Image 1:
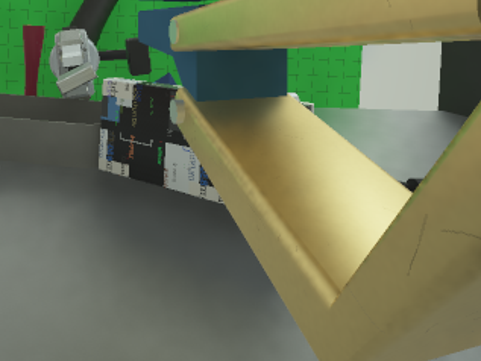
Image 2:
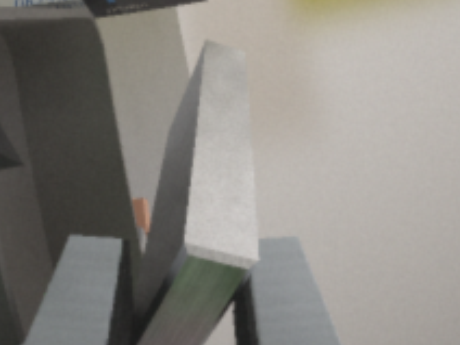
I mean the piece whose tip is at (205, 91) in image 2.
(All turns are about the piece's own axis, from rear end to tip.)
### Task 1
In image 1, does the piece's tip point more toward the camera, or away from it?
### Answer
toward

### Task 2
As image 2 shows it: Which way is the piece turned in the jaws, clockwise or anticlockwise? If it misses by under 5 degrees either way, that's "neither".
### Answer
clockwise

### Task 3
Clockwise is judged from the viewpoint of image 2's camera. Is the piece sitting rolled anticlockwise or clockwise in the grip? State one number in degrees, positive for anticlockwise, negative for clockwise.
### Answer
-19
